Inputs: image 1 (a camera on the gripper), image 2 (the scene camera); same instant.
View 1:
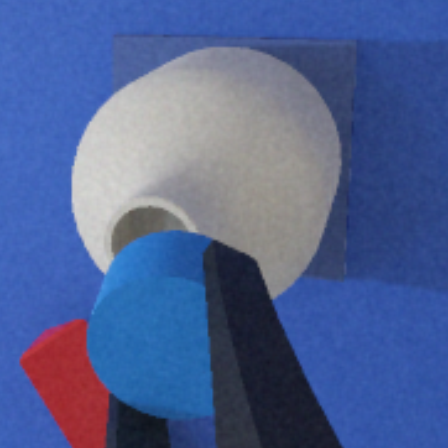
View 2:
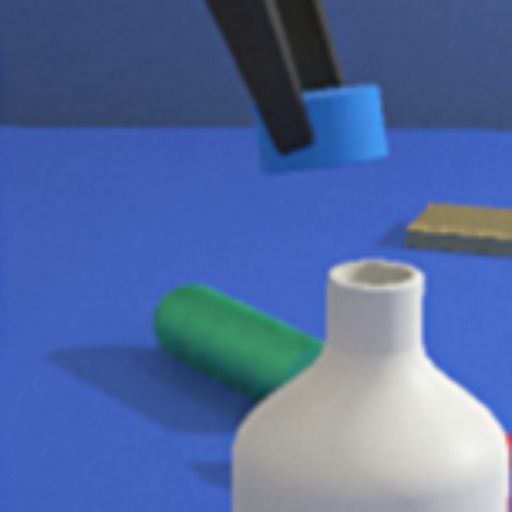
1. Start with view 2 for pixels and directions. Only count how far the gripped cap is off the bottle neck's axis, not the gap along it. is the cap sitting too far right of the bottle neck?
no
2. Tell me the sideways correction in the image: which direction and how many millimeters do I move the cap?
Right, 11.0 mm
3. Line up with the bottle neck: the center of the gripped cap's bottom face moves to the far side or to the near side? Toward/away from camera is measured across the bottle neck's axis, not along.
Far side
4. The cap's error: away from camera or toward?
Toward the camera.
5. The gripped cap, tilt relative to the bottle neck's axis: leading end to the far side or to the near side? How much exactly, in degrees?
10 degrees to the near side
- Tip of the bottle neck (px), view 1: (151, 247)
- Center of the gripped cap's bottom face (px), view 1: (181, 299)
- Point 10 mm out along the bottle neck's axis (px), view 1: (137, 263)
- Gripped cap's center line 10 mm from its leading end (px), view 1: (173, 333)
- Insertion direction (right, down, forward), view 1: [0.33, -0.20, 0.92]
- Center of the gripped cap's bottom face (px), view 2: (324, 163)
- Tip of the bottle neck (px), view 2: (375, 274)
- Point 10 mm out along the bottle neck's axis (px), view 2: (376, 228)
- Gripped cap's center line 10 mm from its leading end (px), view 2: (317, 115)
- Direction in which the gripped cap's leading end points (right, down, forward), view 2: [0.13, 0.99, 0.08]
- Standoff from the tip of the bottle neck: 2.47 cm
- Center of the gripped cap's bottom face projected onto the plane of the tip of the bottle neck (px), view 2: (322, 277)
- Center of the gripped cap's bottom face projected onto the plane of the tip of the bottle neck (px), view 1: (209, 253)
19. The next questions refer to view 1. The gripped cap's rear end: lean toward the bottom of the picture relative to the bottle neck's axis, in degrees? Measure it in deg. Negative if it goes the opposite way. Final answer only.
12
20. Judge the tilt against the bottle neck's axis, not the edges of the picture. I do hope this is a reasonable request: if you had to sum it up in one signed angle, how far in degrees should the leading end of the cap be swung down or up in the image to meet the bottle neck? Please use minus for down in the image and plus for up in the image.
-12°
